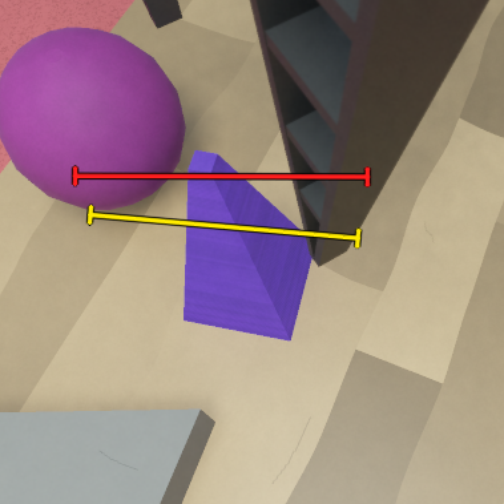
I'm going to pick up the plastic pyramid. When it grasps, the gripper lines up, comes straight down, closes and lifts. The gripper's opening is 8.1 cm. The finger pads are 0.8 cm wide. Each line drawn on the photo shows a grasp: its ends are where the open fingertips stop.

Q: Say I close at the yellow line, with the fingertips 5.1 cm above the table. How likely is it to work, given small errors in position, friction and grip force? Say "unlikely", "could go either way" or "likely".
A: likely
